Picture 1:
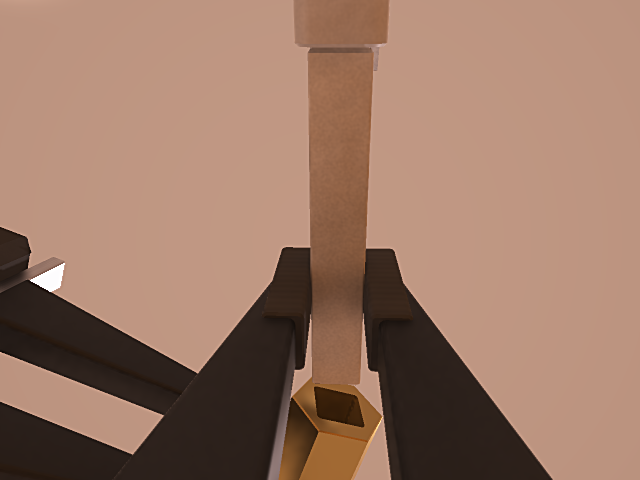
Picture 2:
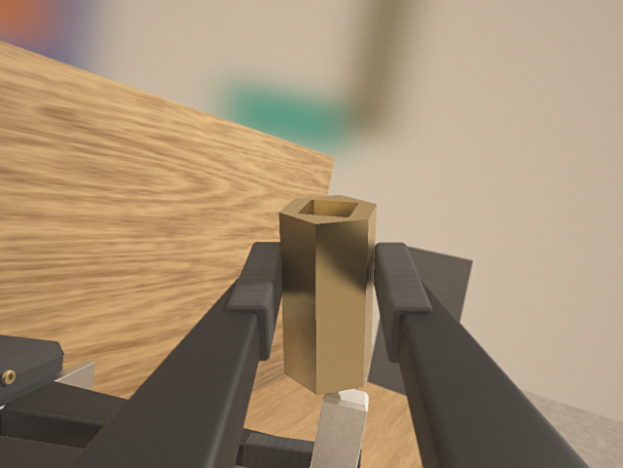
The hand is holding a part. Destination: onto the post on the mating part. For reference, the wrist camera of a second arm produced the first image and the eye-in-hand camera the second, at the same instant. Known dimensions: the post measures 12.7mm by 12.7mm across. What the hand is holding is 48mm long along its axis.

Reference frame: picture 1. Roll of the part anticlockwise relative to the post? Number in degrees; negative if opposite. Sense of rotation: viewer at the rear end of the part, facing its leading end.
-6
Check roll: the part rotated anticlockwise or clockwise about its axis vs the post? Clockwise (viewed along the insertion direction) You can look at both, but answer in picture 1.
clockwise
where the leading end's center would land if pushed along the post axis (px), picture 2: (324, 388)
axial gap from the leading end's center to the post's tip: 0.0061 m
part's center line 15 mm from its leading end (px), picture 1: (320, 449)
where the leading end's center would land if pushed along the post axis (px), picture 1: (338, 388)
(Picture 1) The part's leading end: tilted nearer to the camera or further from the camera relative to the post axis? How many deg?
further, 8 degrees
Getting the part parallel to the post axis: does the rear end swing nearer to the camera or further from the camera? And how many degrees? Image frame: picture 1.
further, 8 degrees
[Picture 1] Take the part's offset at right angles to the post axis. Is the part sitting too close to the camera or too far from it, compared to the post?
Too close
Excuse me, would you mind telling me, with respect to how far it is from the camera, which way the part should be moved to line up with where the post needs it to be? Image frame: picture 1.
Farther from the camera
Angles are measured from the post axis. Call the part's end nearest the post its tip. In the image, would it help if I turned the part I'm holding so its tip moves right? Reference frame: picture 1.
No
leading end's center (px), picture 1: (338, 406)
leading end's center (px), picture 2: (328, 367)
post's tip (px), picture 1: (336, 371)
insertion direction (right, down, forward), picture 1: [0.00, -0.90, -0.44]
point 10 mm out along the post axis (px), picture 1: (335, 398)
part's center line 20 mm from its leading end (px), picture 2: (328, 306)
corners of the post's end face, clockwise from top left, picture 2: (330, 383), (365, 391), (364, 405), (327, 396)
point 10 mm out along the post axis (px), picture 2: (353, 360)
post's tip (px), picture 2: (347, 394)
